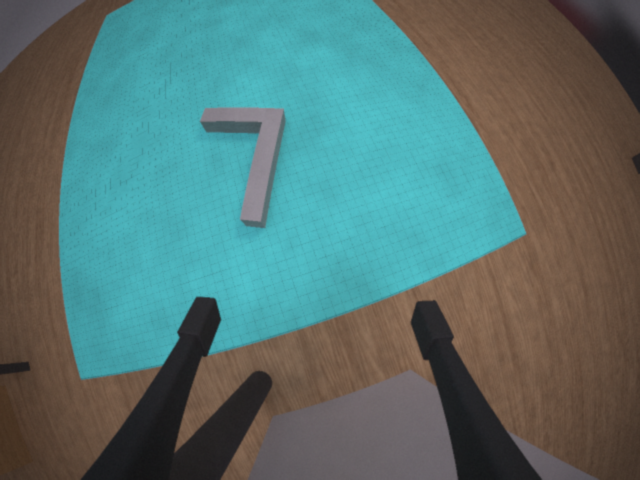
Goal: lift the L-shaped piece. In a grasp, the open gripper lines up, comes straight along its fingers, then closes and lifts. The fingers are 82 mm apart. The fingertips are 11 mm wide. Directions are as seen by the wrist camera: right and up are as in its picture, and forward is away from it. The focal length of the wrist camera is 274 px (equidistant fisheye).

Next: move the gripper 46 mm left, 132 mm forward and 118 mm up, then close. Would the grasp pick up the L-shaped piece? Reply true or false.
true

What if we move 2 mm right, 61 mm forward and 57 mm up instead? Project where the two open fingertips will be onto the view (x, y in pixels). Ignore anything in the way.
(256, 196) and (385, 198)

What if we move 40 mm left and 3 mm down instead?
(144, 309) and (318, 323)

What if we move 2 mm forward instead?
(221, 308) and (411, 311)

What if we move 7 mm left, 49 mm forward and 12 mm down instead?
(237, 308) and (374, 311)

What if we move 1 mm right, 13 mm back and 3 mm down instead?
(210, 325) and (423, 329)

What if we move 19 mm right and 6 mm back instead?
(258, 315) and (457, 313)

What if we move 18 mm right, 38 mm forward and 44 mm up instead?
(273, 213) and (421, 216)

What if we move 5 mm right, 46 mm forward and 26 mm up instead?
(254, 245) and (396, 247)
